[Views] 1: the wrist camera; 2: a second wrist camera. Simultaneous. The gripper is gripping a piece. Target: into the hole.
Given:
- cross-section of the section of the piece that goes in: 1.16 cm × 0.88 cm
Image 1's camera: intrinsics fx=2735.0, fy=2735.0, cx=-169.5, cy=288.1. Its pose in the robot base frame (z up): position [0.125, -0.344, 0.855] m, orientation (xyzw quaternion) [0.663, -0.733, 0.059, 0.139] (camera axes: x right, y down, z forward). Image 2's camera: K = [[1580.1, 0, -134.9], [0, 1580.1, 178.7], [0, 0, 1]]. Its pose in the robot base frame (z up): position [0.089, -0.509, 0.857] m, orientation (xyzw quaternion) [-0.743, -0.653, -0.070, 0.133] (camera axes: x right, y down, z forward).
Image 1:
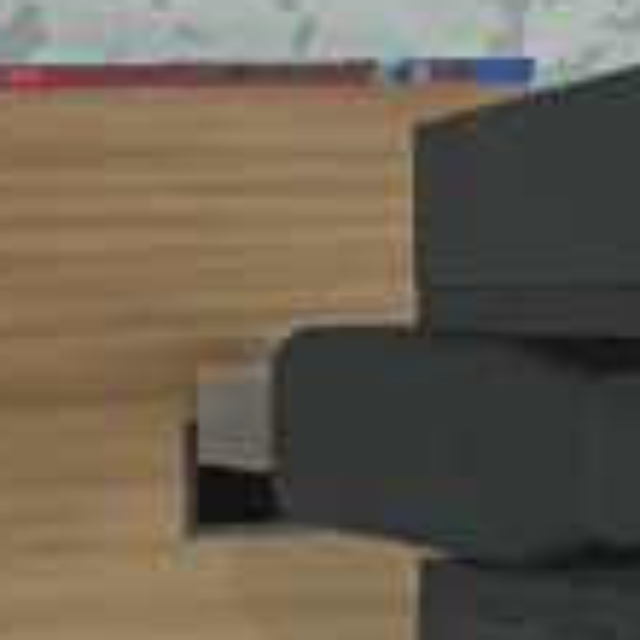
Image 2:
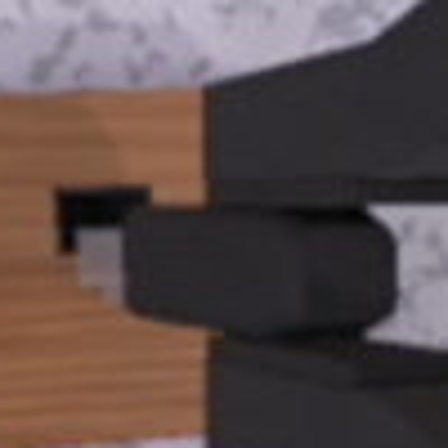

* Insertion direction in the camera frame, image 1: [-0.28, -0.10, 0.95]
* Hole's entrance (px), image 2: (104, 219)
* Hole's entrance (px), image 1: (271, 475)
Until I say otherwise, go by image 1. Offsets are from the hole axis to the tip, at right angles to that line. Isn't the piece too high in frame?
Yes
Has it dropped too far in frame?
No
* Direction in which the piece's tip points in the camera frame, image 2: [-0.28, 0.02, 0.96]
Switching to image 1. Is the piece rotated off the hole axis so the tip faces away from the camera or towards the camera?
Away
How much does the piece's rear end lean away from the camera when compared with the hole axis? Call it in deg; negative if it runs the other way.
-2
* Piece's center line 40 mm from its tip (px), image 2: (300, 270)
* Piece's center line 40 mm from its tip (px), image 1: (577, 447)
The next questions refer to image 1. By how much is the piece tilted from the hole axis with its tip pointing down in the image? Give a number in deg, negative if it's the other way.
+5
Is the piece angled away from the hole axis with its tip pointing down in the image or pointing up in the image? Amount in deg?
Down, 5°
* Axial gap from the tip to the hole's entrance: 0.0018 m
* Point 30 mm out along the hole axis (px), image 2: (225, 196)
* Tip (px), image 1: (271, 411)
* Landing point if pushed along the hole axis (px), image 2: (115, 258)
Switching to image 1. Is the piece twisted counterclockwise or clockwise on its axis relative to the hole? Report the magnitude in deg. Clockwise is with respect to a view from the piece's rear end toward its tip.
Clockwise, 2°
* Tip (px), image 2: (121, 257)
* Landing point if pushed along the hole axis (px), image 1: (259, 408)
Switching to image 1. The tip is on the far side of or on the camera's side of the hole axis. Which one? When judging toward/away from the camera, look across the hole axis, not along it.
Camera's side
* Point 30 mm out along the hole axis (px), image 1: (485, 554)
